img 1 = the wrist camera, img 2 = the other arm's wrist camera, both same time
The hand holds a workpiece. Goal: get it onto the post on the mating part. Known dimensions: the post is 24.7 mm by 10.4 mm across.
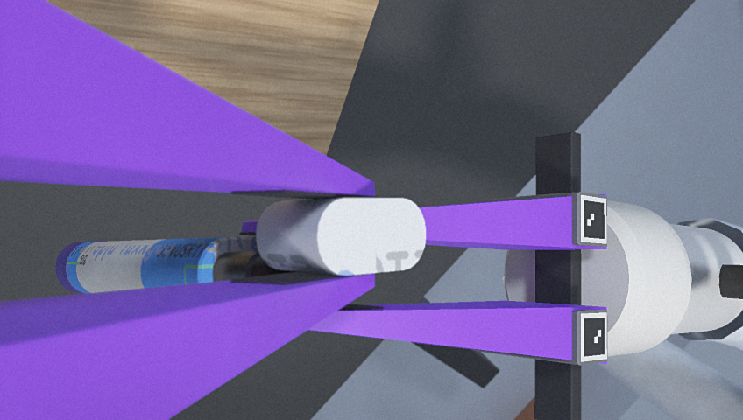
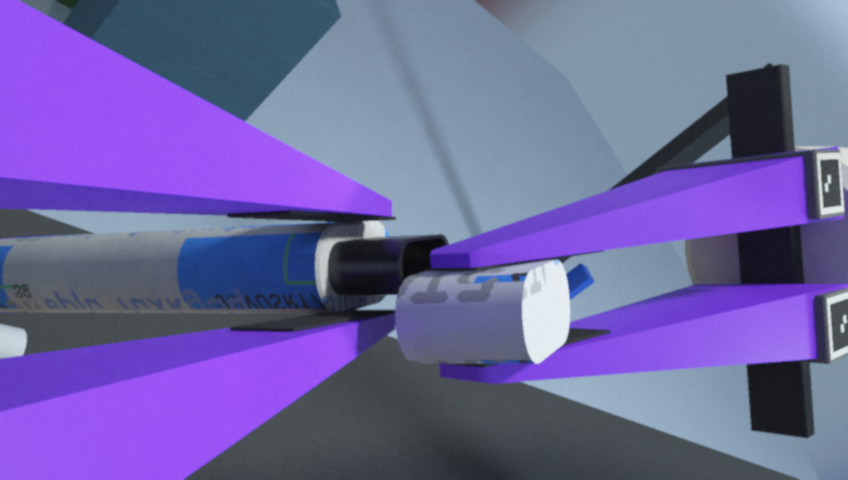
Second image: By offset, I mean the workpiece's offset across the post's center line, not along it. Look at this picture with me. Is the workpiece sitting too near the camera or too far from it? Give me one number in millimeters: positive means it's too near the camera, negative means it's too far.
+3 mm
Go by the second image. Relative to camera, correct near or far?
Far
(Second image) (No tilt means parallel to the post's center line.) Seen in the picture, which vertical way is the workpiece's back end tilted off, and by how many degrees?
Up, 2°
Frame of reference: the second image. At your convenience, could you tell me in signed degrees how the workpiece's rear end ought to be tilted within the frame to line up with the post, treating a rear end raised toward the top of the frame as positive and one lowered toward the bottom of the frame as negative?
-2°
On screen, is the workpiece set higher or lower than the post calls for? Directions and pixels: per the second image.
lower
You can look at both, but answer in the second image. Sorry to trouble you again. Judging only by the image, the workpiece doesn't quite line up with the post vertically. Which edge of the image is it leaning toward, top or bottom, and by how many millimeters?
Bottom, 9 mm
